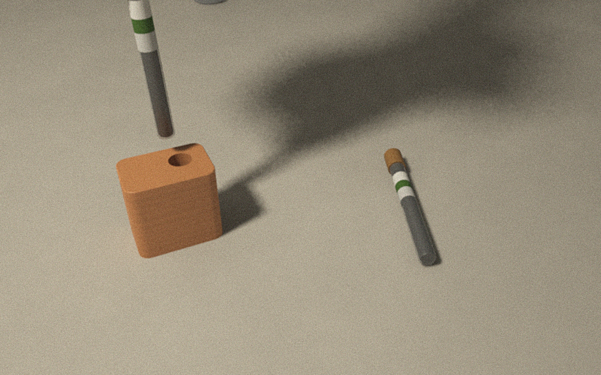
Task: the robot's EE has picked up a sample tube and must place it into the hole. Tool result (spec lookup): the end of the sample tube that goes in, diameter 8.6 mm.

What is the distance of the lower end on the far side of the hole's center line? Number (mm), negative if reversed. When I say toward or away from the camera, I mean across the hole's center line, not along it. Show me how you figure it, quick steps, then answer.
Lower end at (166, 135), hole at (180, 159)
Gap along the axis ≈ 9.7 mm
Pushed straight in, it lands at (169, 152)
Its miss has a component of 9.2 px away from the camera
Scale that way ≈ 1.12 px/mm
Offset = 9.2 / 1.12 = 8.2 mm
Answer: 8.2

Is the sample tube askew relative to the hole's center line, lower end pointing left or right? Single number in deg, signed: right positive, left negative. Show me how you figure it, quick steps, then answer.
Lower end at (166, 135)
50 mm back along its center line: (145, 35)
If it were straight, that would be at (149, 35)
The difference has a component of 3.6 px left
At about 2.4 px/mm, that's 3.6 / 2.4 = 1.5 mm
Its upper end leans asin(1.5 / 50) = 2° that way, so its lower end points right
Answer: 2
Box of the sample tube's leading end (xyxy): [158, 131, 174, 139]
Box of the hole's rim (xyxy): [168, 153, 192, 166]
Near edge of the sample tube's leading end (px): (167, 139)
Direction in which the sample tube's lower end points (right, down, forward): [0.04, 0.80, 0.59]
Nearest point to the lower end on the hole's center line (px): (177, 142)
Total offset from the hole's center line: 9.3 mm
